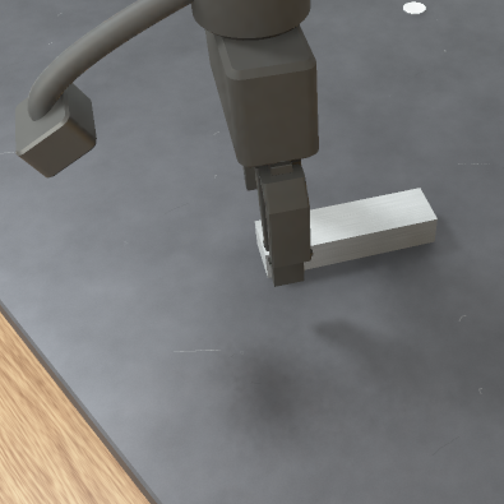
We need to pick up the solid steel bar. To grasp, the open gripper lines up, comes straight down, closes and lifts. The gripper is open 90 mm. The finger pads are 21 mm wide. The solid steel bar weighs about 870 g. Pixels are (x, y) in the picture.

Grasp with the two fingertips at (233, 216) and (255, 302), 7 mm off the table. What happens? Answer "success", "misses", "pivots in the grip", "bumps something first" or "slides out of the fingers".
misses
